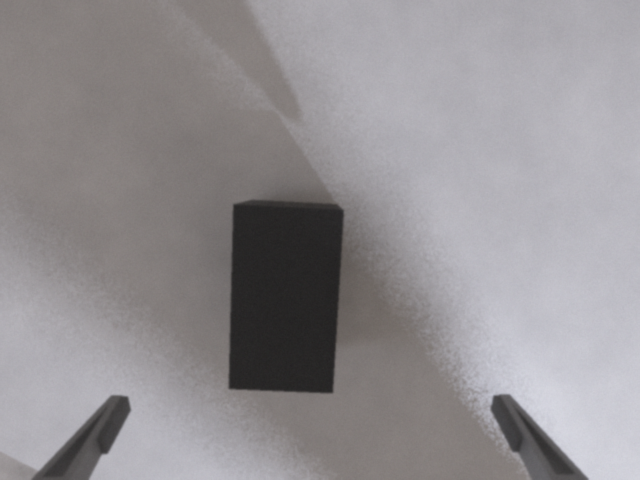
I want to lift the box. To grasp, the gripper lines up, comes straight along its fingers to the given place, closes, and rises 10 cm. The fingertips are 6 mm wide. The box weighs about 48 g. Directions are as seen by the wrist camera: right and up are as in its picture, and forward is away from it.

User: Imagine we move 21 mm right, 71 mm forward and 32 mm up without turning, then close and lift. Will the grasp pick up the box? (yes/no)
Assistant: no

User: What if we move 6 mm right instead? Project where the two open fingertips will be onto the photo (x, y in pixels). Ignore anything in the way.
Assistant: [149, 402] and [509, 401]

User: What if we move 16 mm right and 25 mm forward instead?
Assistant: [208, 374] and [506, 373]

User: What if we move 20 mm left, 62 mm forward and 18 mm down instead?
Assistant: [150, 388] and [389, 387]

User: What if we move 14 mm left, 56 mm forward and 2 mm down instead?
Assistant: [158, 355] and [405, 355]

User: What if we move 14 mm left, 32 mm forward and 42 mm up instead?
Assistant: [131, 254] and [417, 255]
